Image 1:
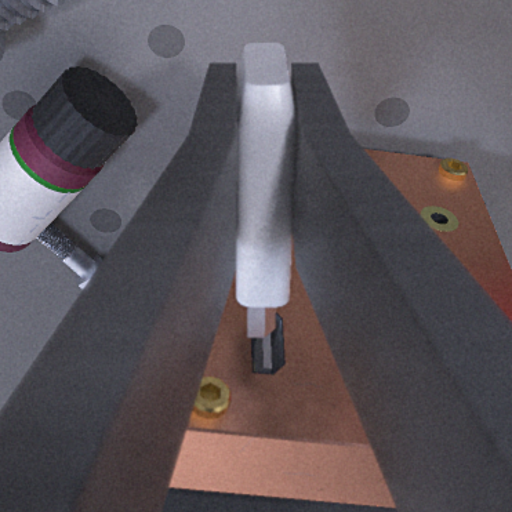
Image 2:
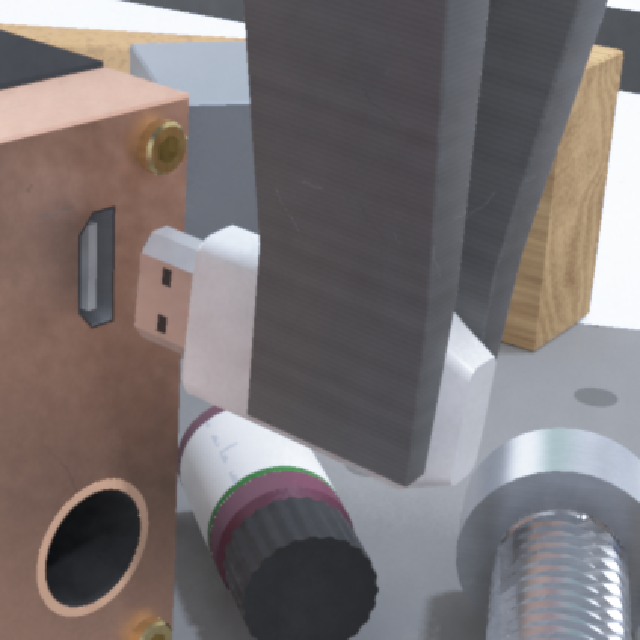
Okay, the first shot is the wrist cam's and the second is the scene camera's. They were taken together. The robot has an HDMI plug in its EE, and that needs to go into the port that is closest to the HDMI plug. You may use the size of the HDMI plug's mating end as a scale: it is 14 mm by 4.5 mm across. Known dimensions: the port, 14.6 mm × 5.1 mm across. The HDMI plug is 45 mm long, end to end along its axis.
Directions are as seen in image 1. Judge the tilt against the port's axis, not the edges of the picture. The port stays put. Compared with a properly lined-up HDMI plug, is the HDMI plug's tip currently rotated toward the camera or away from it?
The tip is rotated 3° toward the camera.
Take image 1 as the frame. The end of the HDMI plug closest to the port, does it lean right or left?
It leans right.
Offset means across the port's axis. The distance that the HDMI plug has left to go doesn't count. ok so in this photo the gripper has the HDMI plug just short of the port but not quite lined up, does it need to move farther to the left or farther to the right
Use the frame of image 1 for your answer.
farther to the right
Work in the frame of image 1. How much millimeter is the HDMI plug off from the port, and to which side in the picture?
2.4 mm to the left
